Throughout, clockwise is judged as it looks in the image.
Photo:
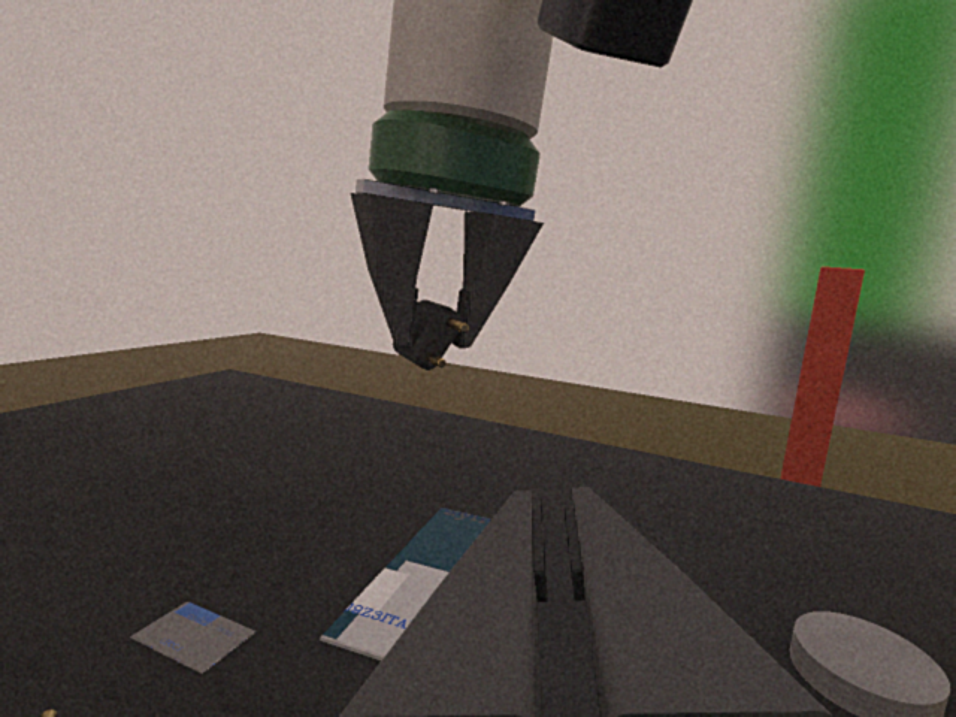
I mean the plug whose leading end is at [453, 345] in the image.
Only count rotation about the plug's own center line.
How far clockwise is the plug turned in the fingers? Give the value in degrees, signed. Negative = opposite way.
+29
